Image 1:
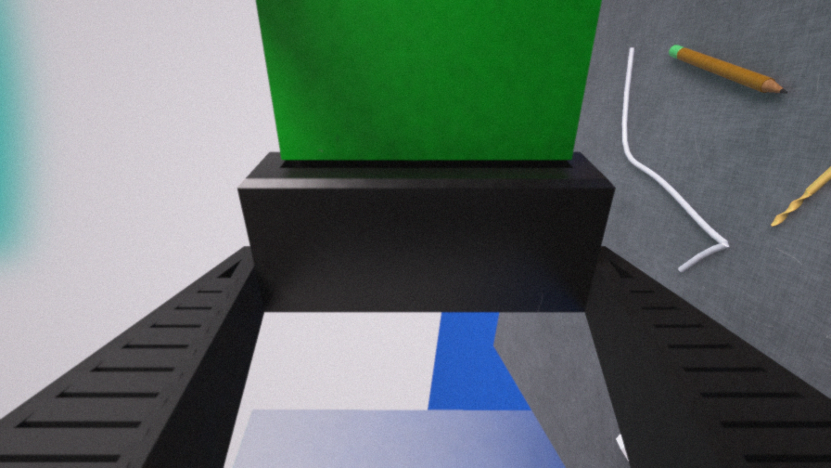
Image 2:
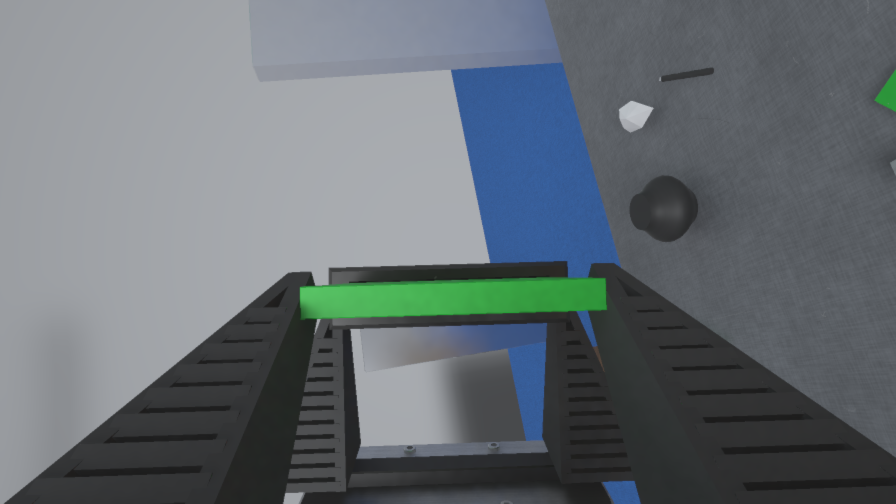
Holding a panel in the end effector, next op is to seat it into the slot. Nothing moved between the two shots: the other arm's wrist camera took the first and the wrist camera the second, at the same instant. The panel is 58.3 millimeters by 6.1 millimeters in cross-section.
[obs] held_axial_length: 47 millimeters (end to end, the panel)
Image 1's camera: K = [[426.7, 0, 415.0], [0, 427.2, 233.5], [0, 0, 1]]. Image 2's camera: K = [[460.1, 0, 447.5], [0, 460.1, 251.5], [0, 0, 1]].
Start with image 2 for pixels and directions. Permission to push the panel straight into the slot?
Yes. It's lined up and straight, so slide it straight in.
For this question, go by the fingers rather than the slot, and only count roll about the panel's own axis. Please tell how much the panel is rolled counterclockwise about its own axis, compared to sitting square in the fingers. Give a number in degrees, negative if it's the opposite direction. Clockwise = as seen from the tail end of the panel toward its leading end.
0
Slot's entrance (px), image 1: [426, 161]
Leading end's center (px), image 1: [426, 155]
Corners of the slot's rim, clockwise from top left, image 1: [288, 156], [562, 156], [573, 167], [279, 167]
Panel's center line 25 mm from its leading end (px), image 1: [427, 20]
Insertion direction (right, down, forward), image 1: [0.00, 0.87, 0.49]
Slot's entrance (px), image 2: [449, 290]
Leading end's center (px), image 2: [449, 290]
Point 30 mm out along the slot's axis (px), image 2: [451, 294]
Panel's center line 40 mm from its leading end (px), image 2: [453, 296]
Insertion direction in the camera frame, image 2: [-0.01, 0.05, 1.00]
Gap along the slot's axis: 1 mm
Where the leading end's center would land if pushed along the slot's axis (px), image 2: [449, 290]
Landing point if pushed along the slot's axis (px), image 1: [426, 161]
